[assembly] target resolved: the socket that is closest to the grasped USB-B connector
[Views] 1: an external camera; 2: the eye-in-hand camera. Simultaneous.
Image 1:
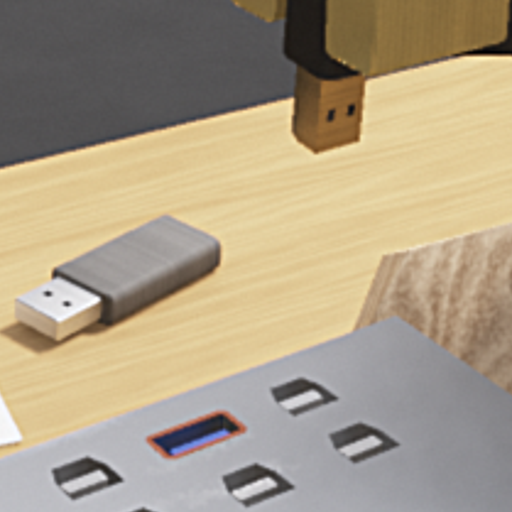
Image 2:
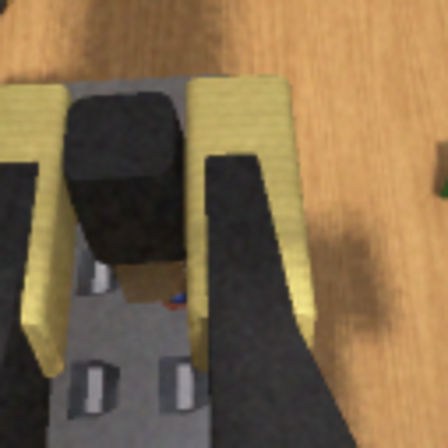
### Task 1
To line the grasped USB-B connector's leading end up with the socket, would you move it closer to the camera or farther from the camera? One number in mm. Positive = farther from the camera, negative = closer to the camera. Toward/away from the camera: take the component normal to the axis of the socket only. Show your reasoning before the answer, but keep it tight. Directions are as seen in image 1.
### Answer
Image 1: tip at (321, 138), socket at (301, 395)
Image 2: tip at (158, 270), socket at (184, 384)
Let g be the gap along the axis, d the offset away from image 1's camera, and s the offset to the right in image 1
s ≈ 0.7 mm
In image 1 it looks 35.2 mm out along the axis: 0.85 g + 0.53 d = 35.2
In image 2 it looks 12.7 mm out along the axis: 0.32 g - 0.73 d - 0.6 s = 12.7
Solving: g = 41.3 mm, d = 0.1 mm
Answer: -0.1
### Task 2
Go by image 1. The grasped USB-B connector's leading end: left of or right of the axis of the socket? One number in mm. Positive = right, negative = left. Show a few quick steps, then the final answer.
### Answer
Tip at (321, 138), socket at (301, 395)
Gap along the axis ≈ 41.3 mm
Pushed straight in, it lands at (305, 394)
Its miss has a component of 4.6 px right
Scale that way ≈ 6.81 px/mm
Offset = 4.6 / 6.81 = 0.7 mm
Answer: 0.7
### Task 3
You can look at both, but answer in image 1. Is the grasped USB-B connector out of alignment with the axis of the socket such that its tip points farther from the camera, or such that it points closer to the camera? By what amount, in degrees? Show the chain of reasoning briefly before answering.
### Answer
Tip at (321, 138)
10 mm back along its center line: (327, 74)
If it were straight, that would be at (325, 73)
The difference has a component of 0.8 px closer to the camera
At about 2.93 px/mm, that's 0.8 / 2.93 = 0.3 mm
Its top leans asin(0.3 / 10) = 2° that way, so its tip points farther from the camera
Answer: Farther, 2°
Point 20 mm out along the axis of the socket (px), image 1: (308, 274)
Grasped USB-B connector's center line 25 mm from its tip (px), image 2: (126, 160)
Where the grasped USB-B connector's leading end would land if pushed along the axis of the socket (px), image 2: (183, 389)
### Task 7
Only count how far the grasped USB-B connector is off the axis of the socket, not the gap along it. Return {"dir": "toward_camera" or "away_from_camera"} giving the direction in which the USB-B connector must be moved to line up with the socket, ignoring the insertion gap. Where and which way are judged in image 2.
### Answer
{"dir": "away_from_camera"}
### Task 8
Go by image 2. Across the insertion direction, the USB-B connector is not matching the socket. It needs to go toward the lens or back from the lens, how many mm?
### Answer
Back from the lens, 0.8 mm.
